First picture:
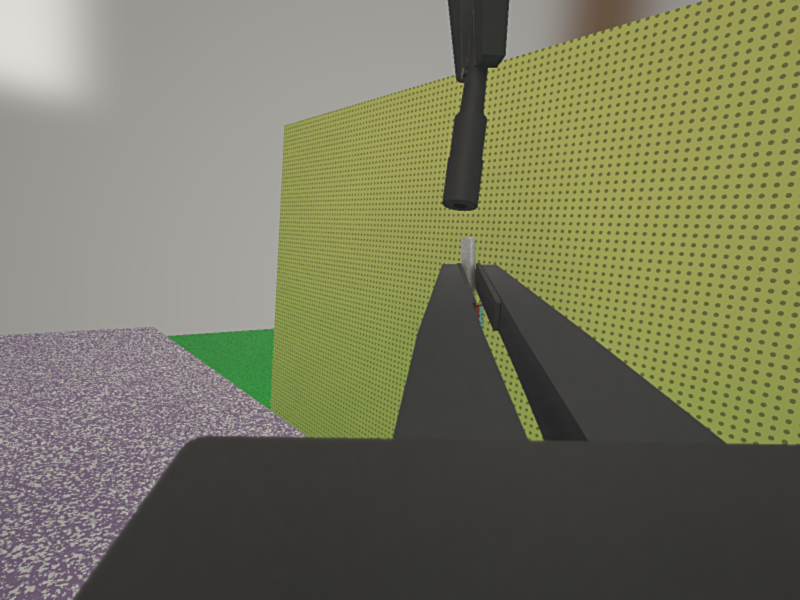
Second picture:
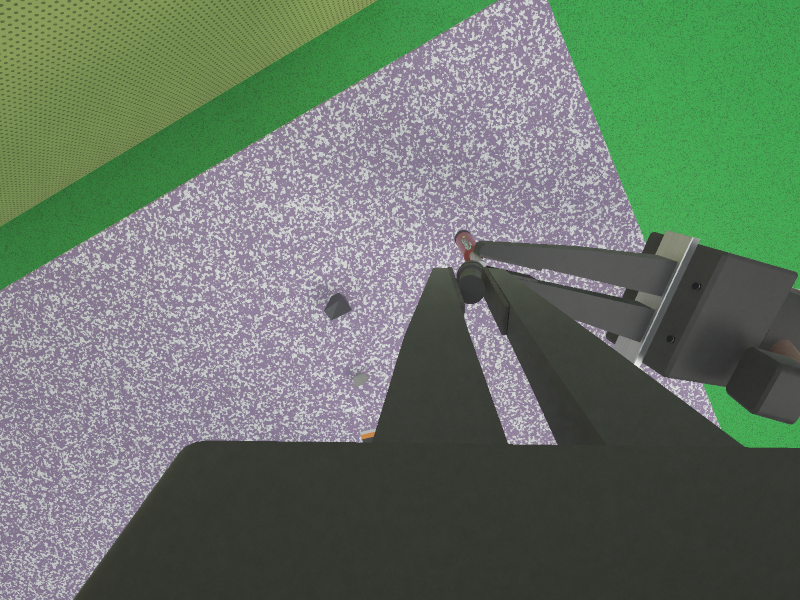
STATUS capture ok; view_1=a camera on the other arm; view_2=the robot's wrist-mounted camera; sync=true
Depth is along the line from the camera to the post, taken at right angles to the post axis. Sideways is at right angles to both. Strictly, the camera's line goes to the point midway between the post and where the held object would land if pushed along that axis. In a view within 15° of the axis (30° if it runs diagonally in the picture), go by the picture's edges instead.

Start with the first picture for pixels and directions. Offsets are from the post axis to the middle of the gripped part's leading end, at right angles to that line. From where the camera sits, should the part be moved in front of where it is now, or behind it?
in front
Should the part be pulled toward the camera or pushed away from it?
pulled
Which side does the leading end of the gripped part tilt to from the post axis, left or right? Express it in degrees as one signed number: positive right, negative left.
-7
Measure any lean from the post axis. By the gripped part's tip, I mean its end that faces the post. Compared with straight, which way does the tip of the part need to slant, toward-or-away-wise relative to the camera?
Away from the camera
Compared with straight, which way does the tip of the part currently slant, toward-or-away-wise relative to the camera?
Toward the camera
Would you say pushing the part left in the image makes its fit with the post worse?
Yes
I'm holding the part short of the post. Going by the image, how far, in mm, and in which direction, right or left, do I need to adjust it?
3.0 mm, right
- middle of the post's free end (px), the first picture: [468, 237]
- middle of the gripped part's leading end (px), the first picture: [459, 206]
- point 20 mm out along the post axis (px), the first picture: [468, 181]
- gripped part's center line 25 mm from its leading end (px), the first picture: [467, 141]
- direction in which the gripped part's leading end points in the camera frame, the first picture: [-0.13, 0.99, -0.07]
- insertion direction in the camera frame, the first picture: [0.02, 0.99, 0.12]
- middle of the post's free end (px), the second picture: [480, 266]
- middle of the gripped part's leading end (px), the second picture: [471, 273]
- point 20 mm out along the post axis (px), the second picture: [487, 276]
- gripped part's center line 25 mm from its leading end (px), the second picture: [471, 277]
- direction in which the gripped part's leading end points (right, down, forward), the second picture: [0.16, -0.13, 0.98]
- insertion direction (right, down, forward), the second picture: [0.01, -0.32, 0.95]
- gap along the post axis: 11.9 mm
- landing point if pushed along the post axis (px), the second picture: [468, 267]
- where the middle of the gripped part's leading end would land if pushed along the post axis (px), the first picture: [459, 237]
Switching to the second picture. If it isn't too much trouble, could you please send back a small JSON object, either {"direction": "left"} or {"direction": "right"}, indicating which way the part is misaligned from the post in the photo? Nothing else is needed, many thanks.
{"direction": "left"}
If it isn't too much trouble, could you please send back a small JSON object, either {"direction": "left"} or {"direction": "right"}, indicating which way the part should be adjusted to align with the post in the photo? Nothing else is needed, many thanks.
{"direction": "right"}
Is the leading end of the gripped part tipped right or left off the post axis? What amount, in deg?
1° right
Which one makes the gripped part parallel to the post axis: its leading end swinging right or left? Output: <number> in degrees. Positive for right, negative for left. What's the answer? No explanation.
-1
